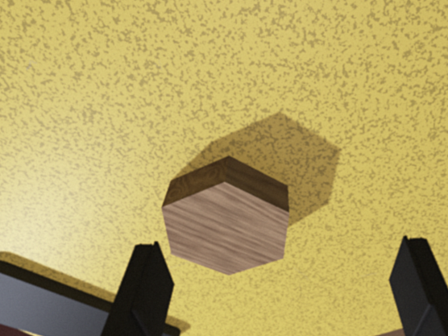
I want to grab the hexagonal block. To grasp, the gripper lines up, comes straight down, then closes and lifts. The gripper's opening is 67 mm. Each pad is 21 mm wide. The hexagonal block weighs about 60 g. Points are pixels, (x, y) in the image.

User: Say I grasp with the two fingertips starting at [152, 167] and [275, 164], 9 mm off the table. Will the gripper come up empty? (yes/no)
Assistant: yes
